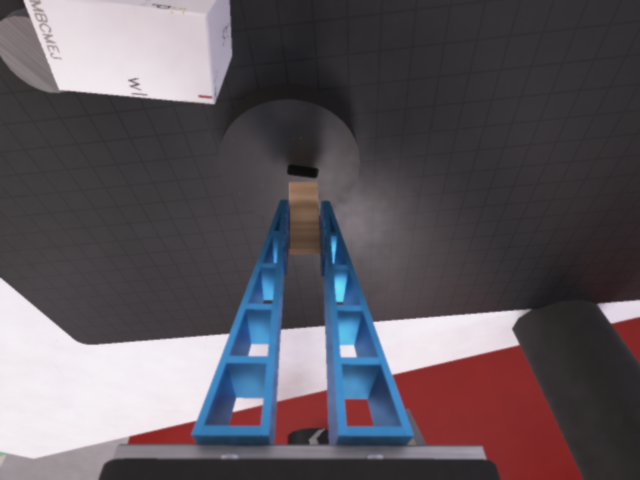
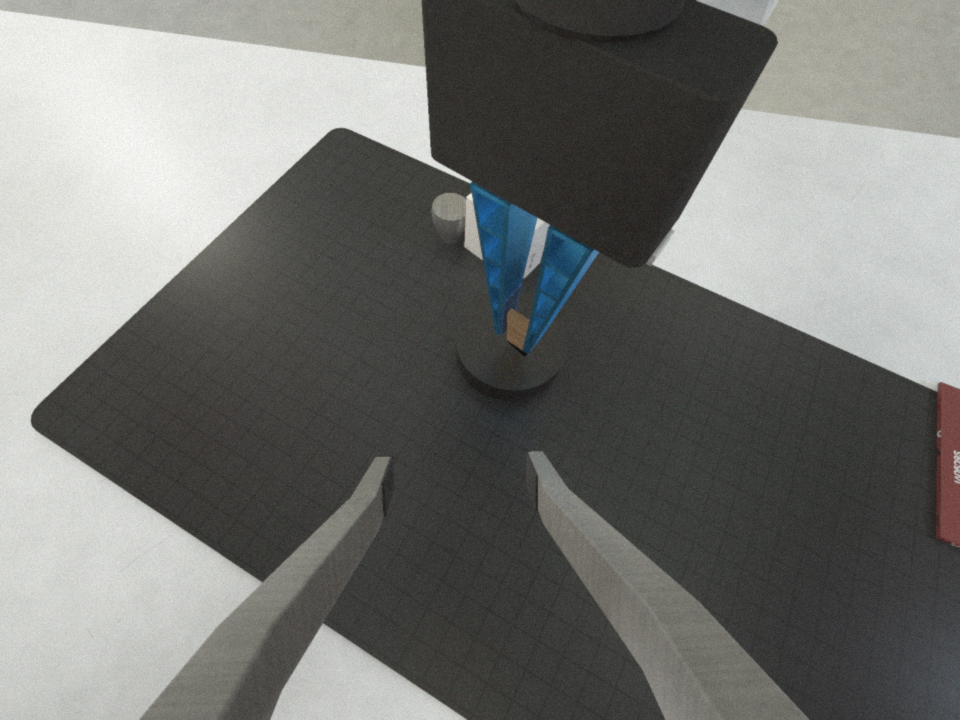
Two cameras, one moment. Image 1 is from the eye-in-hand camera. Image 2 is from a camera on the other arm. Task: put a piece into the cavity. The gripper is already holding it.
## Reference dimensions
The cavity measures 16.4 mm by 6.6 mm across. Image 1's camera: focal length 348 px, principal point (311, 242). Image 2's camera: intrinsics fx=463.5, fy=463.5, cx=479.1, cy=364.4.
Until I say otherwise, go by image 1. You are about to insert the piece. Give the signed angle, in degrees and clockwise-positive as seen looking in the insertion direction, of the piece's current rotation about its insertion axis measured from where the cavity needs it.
-8°

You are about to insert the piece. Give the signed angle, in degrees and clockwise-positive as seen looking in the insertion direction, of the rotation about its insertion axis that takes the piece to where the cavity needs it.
+8°

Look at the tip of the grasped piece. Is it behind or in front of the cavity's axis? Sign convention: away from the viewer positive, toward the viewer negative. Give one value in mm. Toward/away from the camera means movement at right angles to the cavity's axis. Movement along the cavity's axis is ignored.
2.9

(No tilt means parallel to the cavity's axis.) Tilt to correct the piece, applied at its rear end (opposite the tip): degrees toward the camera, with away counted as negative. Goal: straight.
11°

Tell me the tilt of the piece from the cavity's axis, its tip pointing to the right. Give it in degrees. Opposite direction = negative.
0

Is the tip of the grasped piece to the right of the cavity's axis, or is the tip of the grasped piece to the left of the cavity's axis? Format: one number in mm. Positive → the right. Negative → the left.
0.0

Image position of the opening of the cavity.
(302, 171)

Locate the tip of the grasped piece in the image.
(303, 184)

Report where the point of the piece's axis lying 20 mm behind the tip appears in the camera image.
(304, 215)

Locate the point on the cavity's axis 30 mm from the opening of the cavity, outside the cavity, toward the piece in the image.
(304, 209)

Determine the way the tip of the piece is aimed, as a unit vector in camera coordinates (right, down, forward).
[-0.03, -0.84, 0.55]

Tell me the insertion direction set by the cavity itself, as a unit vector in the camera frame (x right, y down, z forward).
[-0.04, -0.72, 0.70]

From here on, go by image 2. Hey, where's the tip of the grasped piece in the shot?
(517, 343)

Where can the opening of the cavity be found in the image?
(518, 345)

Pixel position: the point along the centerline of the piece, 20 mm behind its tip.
(518, 331)

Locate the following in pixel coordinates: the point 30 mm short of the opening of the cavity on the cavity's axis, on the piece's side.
(525, 321)

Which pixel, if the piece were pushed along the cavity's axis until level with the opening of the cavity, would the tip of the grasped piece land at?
(516, 349)

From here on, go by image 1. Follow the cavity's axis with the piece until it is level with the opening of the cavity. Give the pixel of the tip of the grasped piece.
(303, 176)

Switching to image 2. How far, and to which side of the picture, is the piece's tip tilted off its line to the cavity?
4° to the right
